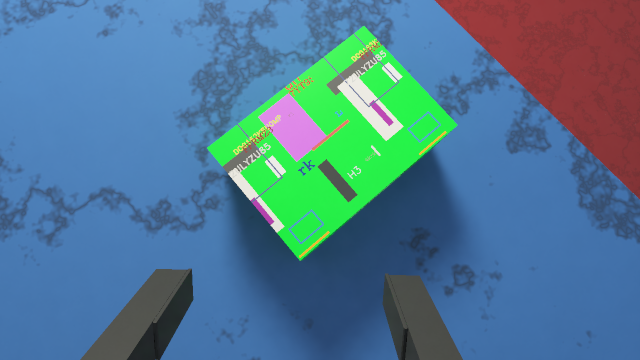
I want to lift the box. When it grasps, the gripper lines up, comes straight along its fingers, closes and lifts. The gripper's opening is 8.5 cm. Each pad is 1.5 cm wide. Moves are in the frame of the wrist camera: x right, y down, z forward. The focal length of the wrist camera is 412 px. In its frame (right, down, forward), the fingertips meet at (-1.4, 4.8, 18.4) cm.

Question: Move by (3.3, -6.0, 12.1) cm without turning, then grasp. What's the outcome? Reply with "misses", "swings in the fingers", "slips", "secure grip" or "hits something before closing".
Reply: hits something before closing
